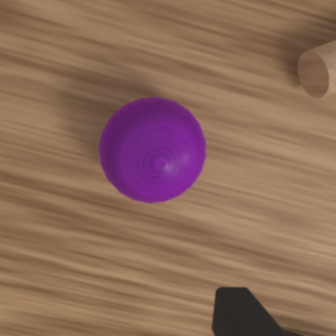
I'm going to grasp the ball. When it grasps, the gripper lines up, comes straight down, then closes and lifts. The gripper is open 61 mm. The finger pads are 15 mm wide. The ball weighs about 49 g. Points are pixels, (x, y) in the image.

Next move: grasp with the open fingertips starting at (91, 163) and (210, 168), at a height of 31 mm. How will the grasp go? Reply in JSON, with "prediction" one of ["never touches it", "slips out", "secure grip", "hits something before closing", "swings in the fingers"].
{"prediction": "secure grip"}
